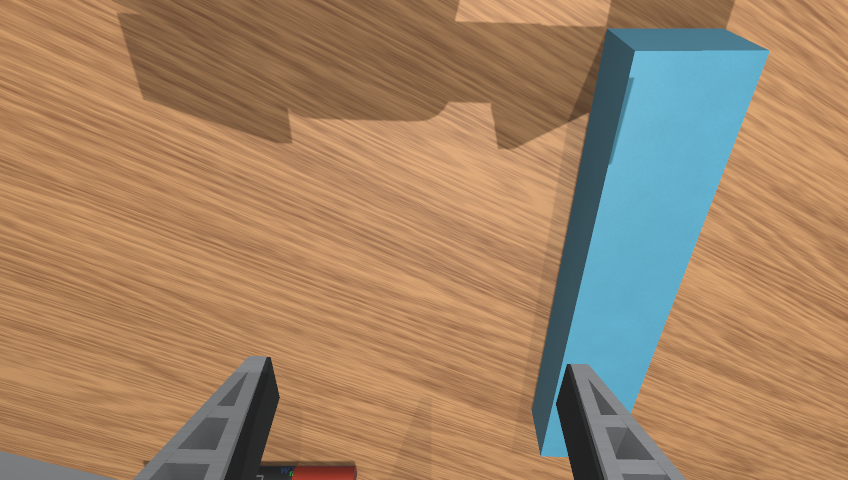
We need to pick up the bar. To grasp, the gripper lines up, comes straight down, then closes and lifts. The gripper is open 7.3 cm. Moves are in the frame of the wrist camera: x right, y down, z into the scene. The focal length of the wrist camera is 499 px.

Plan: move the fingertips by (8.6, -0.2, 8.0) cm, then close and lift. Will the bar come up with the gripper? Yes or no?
No
